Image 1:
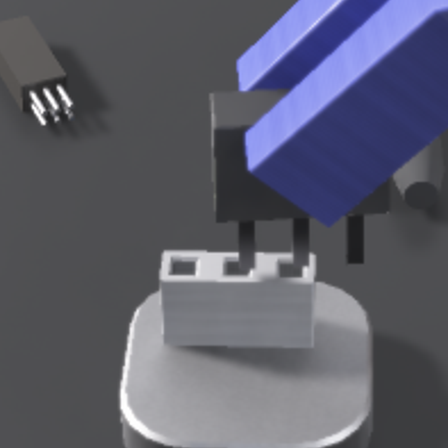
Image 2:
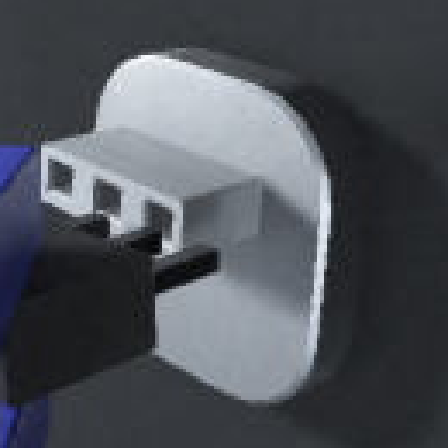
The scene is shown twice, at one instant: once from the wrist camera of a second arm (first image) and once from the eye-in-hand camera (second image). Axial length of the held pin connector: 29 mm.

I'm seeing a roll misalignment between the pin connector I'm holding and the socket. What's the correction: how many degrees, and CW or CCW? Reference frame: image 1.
6° CW
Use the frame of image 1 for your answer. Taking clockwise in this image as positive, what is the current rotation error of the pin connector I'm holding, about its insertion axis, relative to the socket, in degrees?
-6°
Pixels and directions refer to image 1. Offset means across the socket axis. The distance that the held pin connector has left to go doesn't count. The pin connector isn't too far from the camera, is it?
No, it isn't.
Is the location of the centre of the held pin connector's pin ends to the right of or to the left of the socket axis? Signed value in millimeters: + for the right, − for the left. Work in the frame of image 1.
+9.4
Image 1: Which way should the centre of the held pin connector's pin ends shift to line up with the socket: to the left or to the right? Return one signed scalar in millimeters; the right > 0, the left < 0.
-9.4
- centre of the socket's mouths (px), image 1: (238, 267)
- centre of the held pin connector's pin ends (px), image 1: (300, 261)
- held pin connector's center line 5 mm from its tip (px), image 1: (300, 235)
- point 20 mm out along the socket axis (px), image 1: (236, 158)
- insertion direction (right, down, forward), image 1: [-0.01, 0.85, 0.52]
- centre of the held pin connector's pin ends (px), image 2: (153, 240)
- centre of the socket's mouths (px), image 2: (106, 200)
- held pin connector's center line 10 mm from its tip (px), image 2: (80, 264)
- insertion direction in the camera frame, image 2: [0.73, -0.15, 0.66]
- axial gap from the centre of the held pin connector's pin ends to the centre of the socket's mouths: 2.0 mm
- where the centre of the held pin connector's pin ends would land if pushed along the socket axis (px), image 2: (166, 235)
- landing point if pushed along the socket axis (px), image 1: (300, 272)
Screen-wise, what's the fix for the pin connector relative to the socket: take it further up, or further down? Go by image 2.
Take it further up on the screen.
